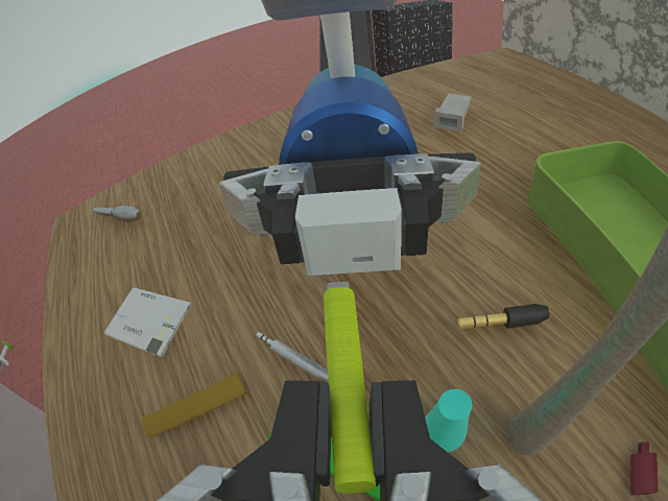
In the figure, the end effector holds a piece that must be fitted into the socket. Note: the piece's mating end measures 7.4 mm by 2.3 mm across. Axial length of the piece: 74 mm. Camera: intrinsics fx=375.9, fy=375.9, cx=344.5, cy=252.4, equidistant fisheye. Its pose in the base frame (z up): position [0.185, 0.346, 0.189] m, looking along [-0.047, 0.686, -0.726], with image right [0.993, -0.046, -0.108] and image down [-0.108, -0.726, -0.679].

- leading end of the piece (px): (338, 284)
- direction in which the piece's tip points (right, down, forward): [-0.06, -0.48, 0.87]
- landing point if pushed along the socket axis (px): (338, 262)
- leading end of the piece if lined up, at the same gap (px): (363, 281)
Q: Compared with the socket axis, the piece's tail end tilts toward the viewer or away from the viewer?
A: toward
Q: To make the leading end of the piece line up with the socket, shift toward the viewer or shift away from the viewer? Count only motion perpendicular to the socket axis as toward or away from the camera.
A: toward
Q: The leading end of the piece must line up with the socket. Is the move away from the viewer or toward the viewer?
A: toward
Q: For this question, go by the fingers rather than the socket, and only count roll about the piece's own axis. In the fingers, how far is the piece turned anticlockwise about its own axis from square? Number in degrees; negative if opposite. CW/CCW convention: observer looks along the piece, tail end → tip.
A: 1
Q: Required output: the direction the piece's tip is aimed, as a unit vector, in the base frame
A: [-0.05, 0.95, -0.30]
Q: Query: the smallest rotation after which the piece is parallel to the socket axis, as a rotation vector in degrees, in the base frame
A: [13, -1, -5]
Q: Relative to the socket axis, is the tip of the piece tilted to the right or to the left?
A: left
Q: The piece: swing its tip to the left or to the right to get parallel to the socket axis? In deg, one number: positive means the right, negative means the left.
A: 4
